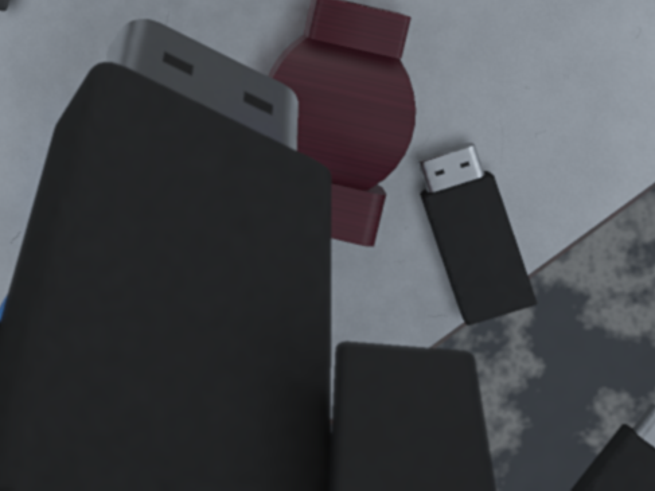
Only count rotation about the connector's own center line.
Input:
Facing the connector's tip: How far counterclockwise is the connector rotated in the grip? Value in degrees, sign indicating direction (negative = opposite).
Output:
+30.8
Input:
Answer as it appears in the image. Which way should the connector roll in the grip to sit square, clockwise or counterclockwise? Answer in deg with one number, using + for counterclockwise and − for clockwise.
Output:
+30.8
